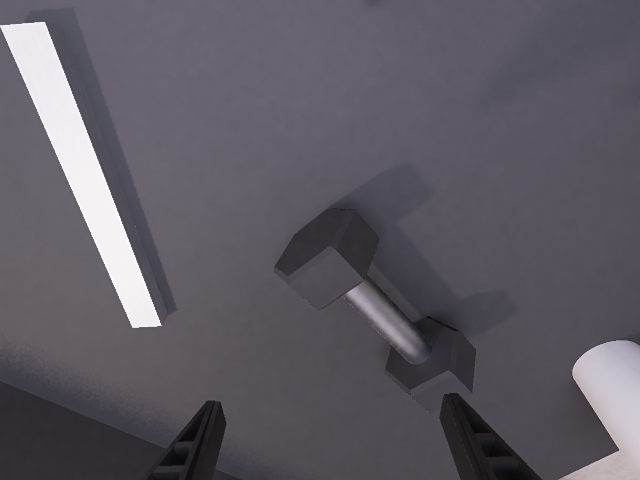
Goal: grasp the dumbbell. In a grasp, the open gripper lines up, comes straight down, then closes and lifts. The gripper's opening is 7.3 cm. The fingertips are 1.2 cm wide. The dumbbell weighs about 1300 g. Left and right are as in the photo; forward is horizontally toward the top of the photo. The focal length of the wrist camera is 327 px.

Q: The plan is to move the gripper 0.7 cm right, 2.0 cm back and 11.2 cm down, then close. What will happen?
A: A finger hits the dumbbell on the way in.
